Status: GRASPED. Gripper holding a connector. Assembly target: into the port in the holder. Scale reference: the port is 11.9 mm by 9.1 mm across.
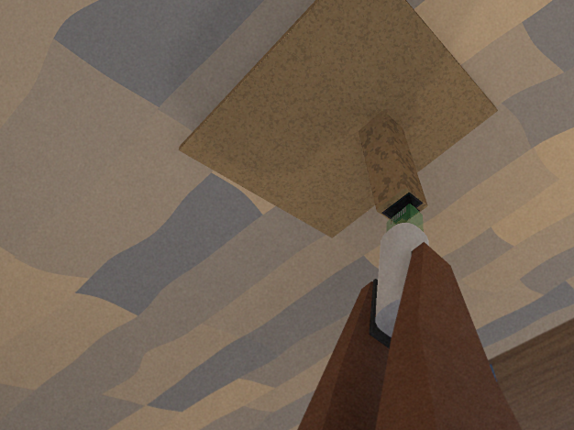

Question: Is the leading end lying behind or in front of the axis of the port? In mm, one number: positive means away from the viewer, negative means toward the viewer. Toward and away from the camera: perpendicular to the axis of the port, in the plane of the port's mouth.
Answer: +1

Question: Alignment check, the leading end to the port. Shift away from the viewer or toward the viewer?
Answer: toward

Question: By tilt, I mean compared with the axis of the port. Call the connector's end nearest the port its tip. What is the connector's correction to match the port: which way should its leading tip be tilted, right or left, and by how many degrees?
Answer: Left, 8 degrees

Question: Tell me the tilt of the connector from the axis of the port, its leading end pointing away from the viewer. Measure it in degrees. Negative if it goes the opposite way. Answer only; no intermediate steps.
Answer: +16

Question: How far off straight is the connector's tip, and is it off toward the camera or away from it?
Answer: 16°, away from the camera

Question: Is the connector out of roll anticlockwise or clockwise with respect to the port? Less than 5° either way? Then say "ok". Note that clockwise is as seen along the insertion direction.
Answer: ok

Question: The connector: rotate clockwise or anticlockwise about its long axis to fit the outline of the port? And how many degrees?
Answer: clockwise, 2°
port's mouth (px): [402, 207]
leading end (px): [404, 217]
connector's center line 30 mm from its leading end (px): [404, 269]
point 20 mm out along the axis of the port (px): [413, 249]
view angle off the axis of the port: 46°
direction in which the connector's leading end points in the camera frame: [0.01, -0.59, 0.81]
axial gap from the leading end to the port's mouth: 4 mm
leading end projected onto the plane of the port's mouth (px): [402, 210]
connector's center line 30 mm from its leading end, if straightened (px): [422, 283]
